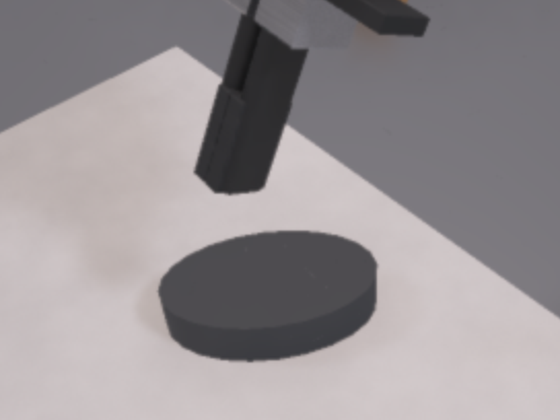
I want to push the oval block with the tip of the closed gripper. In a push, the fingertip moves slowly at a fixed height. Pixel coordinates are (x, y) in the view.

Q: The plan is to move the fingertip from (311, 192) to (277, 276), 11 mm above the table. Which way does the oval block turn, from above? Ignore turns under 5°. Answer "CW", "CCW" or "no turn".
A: no turn
